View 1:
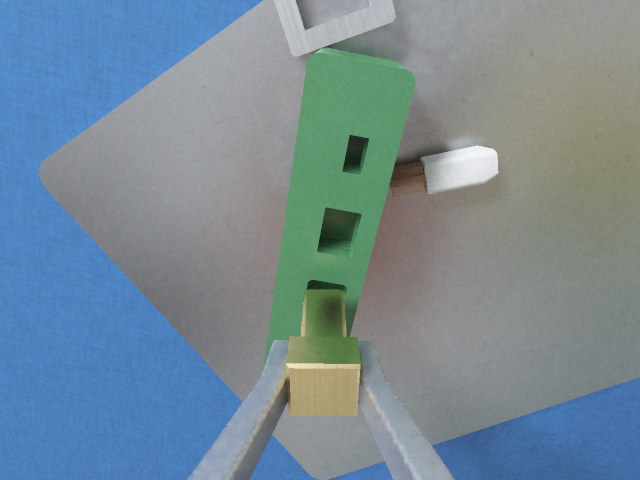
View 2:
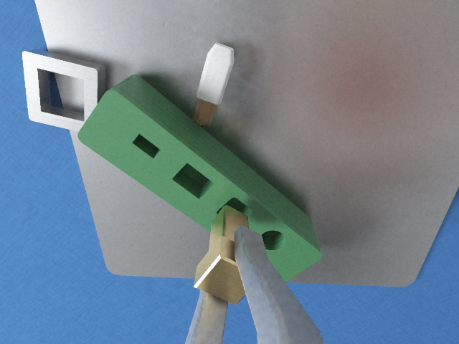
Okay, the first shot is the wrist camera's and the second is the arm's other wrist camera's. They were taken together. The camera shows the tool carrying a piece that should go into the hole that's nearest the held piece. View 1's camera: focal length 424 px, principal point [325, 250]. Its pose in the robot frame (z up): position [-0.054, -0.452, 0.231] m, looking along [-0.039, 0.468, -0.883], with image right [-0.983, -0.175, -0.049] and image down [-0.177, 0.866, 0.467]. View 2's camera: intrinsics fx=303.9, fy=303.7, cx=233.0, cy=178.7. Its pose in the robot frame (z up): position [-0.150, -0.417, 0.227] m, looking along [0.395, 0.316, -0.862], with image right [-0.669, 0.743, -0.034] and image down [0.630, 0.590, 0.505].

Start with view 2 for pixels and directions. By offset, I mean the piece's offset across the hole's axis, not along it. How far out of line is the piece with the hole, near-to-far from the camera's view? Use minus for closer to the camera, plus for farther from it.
-1.7 mm
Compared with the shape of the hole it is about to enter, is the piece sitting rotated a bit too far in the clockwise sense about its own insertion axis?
No
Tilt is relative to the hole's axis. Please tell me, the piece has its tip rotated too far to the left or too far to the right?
Too far to the left.
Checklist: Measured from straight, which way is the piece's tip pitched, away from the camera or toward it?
The tip is pitched 2° away from the camera.
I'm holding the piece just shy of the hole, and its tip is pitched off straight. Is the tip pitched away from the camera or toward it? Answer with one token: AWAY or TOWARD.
AWAY
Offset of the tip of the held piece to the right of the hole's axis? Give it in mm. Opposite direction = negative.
-2.7
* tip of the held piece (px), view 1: [323, 305]
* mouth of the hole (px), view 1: [324, 298]
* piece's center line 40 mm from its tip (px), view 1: [323, 377]
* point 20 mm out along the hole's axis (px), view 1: [322, 327]
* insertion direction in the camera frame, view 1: [0.05, -0.47, 0.88]
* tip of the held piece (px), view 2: [229, 220]
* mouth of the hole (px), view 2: [234, 212]
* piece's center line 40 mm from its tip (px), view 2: [228, 271]
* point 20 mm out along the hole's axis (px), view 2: [233, 234]
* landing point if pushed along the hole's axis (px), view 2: [230, 210]
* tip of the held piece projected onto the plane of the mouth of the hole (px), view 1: [325, 292]
